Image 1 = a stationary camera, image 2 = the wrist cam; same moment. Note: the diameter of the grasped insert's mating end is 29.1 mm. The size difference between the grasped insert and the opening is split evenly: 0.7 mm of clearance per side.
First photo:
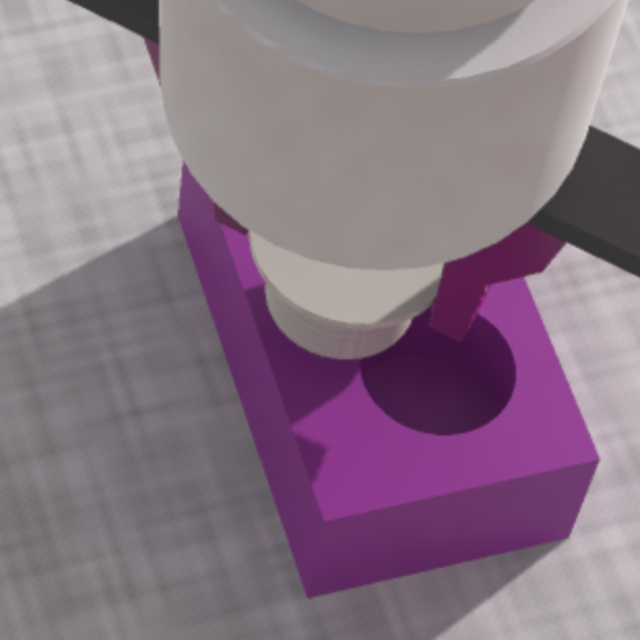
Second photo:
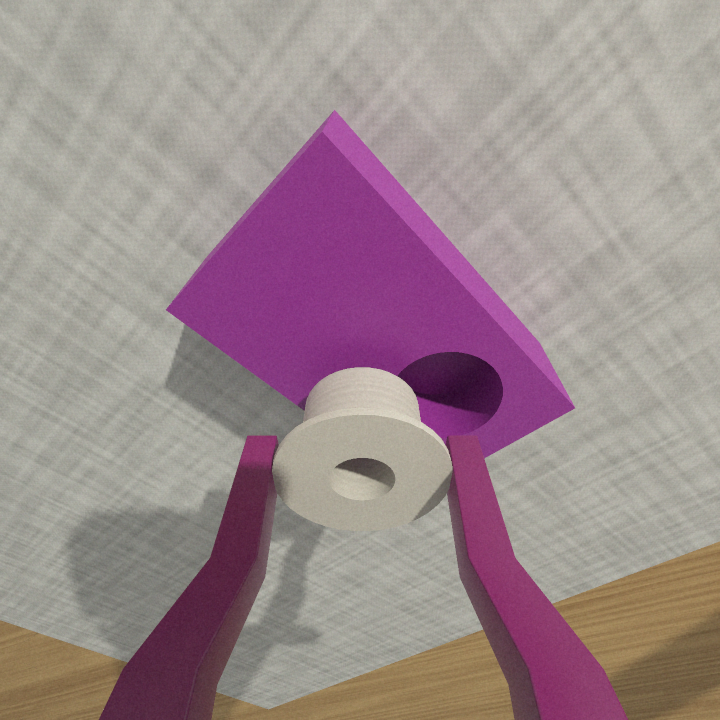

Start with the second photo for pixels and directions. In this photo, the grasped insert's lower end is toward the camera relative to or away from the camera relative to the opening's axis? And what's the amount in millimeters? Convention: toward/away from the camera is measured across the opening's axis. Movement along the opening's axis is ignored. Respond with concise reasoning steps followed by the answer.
The second photo: leading end at [361, 411], opening at [445, 398]
The first photo: leading end at [340, 294], opening at [437, 366]
Let g be the gap along the axis, d the offset away from the second photo's camera, and s the offset to the right in the second photo
s ≈ -22.1 mm
In the second photo it looks -0.3 mm out along the axis: 0.66 g + 0.74 d + 0.1 s = -0.3
In the first photo it looks 8.7 mm out along the axis: 0.54 g - 0.84 d - 0.08 s = 8.7
Solving: g = 7.1 mm, d = -3.7 mm
Answer: 3.7 mm toward
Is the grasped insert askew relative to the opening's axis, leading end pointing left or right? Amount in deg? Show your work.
Leading end at [361, 411]
20 mm back along its center line: [362, 474]
If it were straight, that would be at [359, 473]
The difference has a component of 2.2 px right
At about 4.5 px/mm, that's 2.2 / 4.5 = 0.5 mm
Its rear end leans asin(0.5 / 20) = 1° that way, so its leading end points left
Answer: 1 degree left
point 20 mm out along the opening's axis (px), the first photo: [453, 310]
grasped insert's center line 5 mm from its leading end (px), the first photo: [344, 280]
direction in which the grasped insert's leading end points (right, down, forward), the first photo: [-0.09, 0.51, 0.85]
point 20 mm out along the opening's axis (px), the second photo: [456, 454]
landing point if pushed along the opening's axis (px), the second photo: [362, 394]
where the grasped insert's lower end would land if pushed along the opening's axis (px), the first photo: [336, 313]
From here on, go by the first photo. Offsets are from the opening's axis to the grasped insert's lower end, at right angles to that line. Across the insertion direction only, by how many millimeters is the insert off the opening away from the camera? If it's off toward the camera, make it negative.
+6.7 mm
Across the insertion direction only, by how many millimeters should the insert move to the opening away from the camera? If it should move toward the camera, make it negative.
-6.7 mm
